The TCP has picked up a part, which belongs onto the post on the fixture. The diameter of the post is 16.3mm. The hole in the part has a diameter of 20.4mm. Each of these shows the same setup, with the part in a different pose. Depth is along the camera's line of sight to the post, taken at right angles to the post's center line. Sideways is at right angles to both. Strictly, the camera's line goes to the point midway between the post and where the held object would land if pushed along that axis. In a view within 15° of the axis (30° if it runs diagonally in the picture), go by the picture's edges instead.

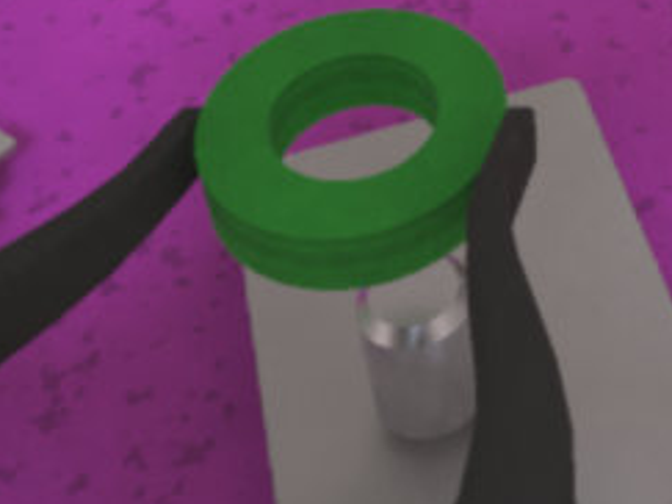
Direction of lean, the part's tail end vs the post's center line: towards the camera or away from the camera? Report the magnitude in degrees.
towards, 2 degrees
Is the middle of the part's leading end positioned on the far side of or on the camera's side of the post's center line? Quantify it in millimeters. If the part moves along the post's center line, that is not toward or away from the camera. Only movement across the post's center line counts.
camera's side, 1.7 mm
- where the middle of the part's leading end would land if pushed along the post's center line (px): (389, 306)

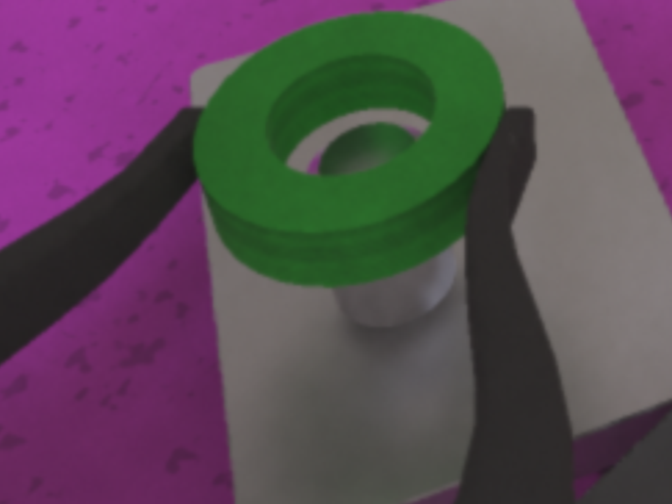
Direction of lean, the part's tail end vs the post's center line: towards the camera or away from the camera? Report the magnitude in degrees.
0 degrees
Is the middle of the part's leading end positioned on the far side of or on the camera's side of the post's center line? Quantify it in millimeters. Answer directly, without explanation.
camera's side, 1.6 mm
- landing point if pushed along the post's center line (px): (364, 168)

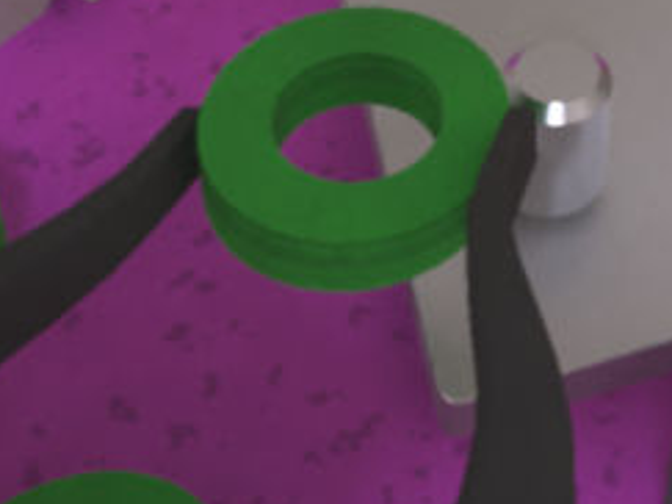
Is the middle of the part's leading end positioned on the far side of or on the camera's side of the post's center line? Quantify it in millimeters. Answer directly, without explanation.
camera's side, 21.8 mm
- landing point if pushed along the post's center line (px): (360, 205)

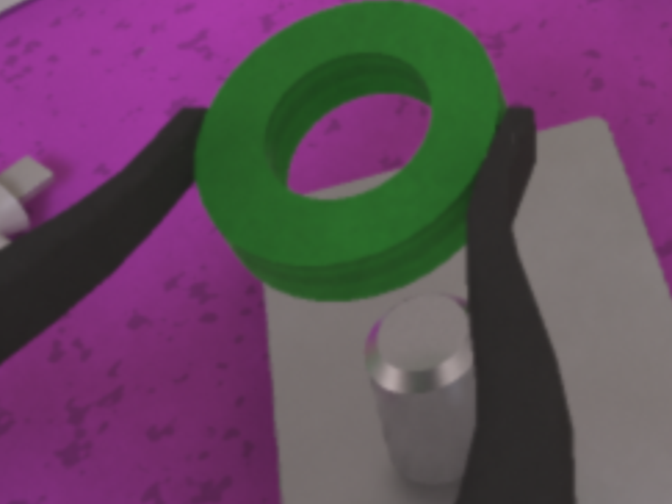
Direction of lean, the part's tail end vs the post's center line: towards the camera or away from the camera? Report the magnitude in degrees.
towards, 11 degrees
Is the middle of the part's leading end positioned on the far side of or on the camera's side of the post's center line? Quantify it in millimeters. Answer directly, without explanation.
far side, 2.3 mm
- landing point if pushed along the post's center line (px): (405, 323)

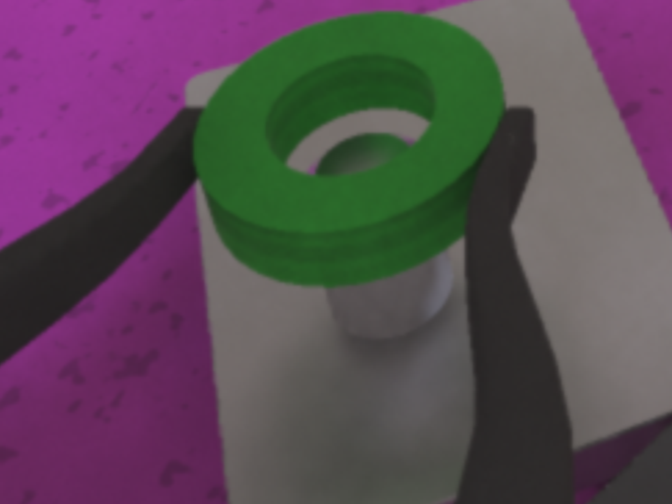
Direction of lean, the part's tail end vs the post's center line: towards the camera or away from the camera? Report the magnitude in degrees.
0 degrees
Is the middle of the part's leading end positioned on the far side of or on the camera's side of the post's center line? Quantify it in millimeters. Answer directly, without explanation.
0.0 mm
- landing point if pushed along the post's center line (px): (364, 168)

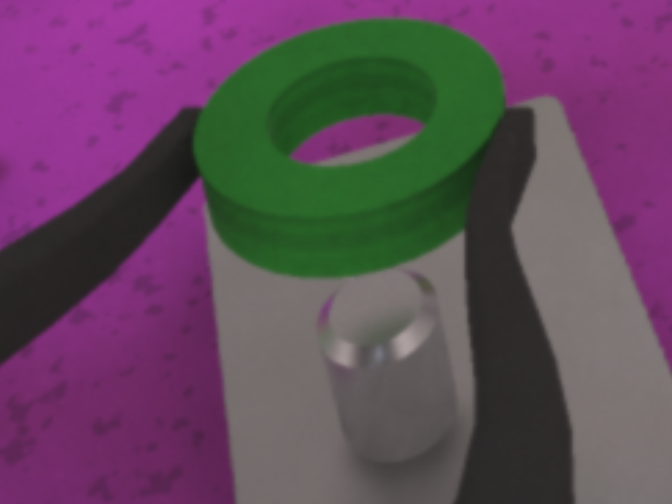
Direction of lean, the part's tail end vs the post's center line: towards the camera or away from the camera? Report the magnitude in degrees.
away, 4 degrees
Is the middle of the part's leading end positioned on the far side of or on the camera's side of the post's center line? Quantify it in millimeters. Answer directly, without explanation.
camera's side, 1.1 mm
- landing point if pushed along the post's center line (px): (394, 307)

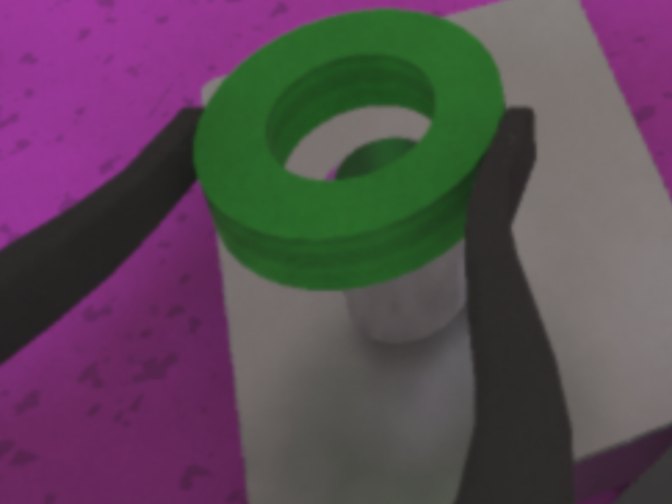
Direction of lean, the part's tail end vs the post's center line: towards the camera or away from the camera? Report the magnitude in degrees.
towards, 2 degrees
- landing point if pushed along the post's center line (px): (366, 174)

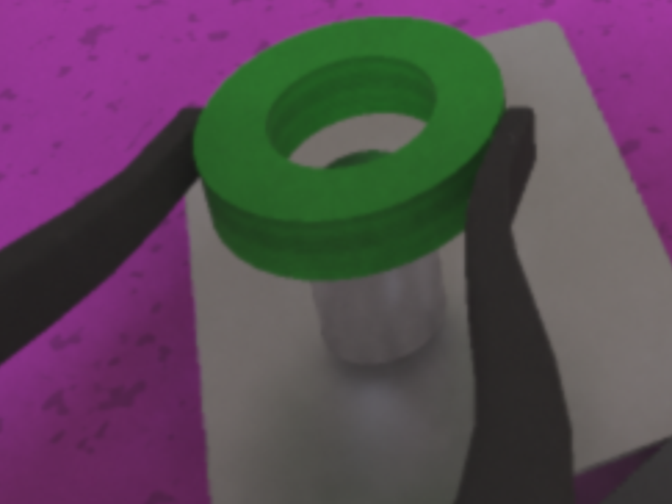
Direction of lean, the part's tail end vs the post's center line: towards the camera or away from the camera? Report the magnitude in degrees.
0 degrees
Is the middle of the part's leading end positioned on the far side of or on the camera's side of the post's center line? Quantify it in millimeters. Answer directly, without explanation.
far side, 1.7 mm
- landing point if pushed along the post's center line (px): (364, 173)
